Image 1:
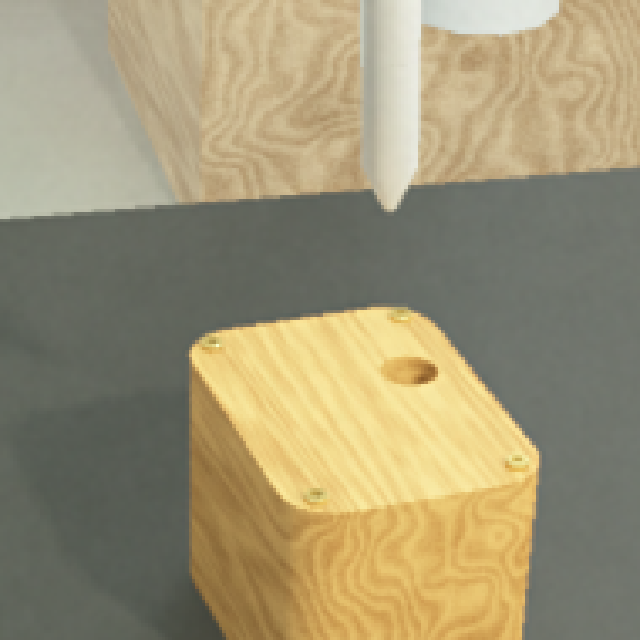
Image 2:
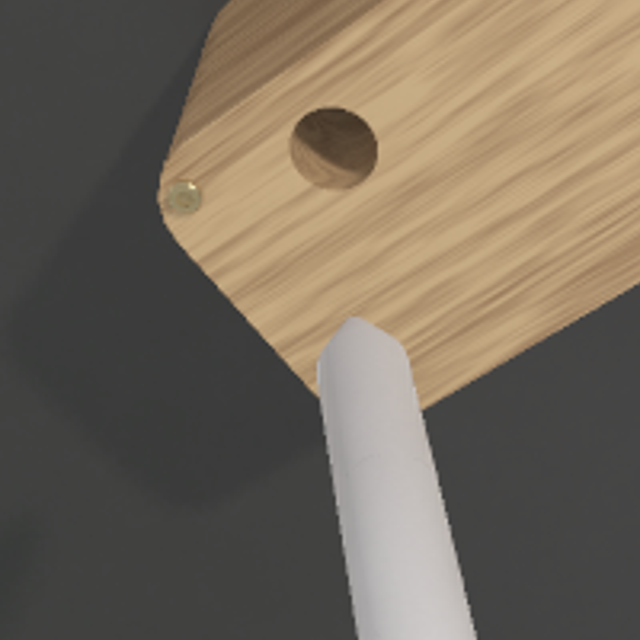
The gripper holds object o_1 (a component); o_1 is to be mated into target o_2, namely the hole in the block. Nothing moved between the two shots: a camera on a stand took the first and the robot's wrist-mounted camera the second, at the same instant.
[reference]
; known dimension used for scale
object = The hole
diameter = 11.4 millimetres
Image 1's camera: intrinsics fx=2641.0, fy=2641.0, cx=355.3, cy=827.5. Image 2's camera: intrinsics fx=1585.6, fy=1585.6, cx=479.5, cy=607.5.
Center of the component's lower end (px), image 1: [389, 206]
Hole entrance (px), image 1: [409, 370]
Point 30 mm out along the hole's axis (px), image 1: [417, 227]
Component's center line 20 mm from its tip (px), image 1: [390, 111]
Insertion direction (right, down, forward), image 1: [-0.04, 0.77, 0.63]
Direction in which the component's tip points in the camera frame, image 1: [0.00, 0.66, 0.75]
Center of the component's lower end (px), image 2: [354, 326]
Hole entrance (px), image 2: [333, 149]
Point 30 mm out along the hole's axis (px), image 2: [315, 265]
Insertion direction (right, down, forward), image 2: [0.00, -0.66, 0.76]
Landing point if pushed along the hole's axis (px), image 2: [370, 182]
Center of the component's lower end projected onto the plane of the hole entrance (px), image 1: [380, 378]

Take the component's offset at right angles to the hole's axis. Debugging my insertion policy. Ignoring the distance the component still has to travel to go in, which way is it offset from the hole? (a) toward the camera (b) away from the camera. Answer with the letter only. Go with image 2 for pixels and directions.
b

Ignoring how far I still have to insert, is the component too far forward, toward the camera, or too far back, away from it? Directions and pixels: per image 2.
It's too far back.

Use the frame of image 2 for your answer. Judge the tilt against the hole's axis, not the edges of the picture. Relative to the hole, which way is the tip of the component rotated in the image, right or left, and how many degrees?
Left, 9 degrees

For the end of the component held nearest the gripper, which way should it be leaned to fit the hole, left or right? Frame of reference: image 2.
left
